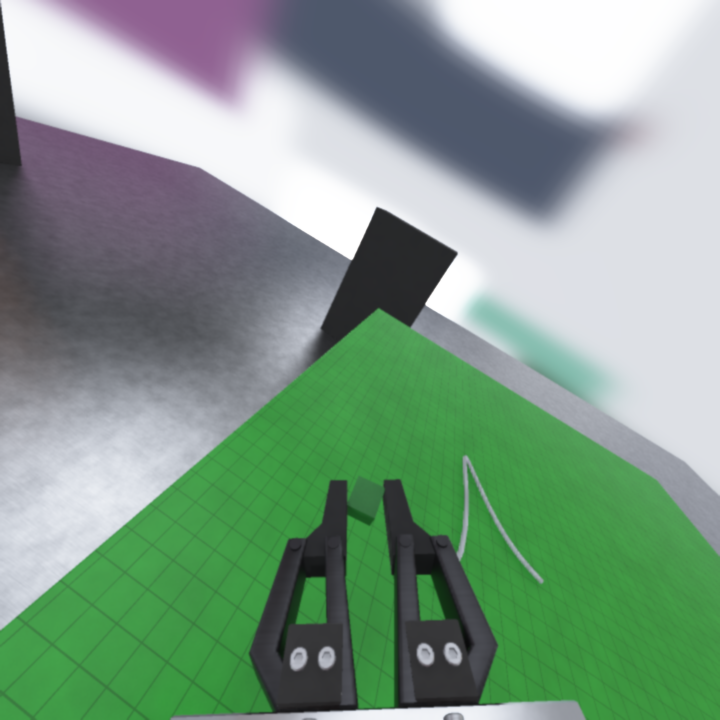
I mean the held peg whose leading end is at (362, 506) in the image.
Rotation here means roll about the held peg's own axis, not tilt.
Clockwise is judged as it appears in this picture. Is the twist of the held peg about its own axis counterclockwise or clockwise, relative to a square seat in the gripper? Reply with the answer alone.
clockwise

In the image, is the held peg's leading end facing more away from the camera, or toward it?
away
